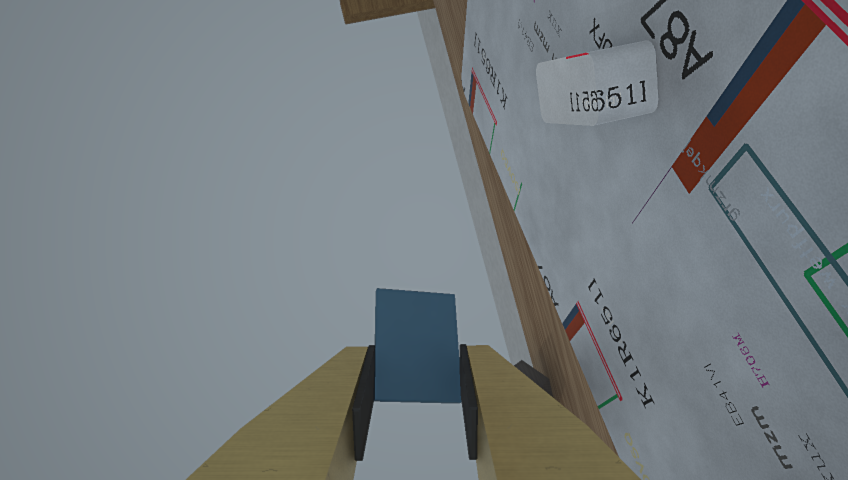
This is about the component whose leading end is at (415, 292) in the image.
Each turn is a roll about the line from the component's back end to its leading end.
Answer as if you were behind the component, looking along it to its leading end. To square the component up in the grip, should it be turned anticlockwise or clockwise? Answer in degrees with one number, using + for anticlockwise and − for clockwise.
15
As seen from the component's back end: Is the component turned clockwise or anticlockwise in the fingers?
Clockwise
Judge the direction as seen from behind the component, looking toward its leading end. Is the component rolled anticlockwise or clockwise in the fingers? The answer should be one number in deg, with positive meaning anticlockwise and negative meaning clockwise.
-15
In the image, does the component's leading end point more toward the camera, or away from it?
Away
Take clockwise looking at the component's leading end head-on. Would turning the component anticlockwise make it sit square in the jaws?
No
